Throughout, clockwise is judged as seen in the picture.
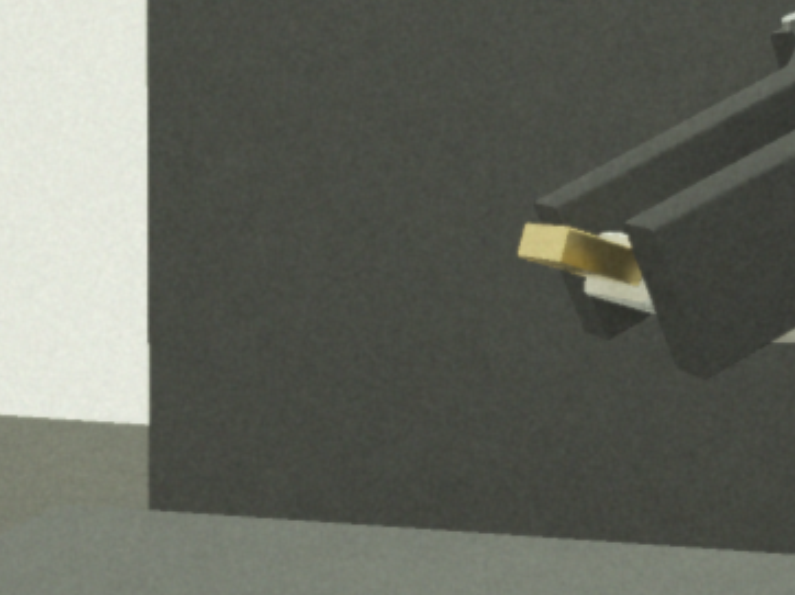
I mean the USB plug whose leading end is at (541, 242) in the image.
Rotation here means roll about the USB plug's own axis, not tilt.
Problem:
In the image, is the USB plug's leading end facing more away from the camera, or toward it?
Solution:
toward
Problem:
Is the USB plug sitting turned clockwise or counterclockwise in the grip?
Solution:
counterclockwise
